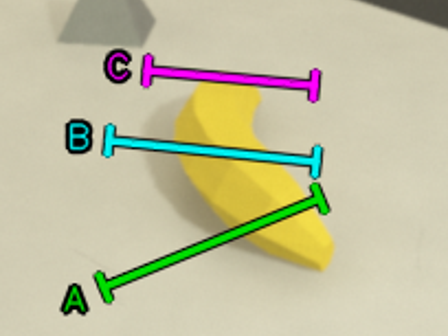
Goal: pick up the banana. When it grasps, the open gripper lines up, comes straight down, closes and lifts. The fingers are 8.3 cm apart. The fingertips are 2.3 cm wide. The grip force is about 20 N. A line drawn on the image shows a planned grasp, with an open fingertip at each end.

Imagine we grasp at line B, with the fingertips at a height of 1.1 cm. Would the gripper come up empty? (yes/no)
no
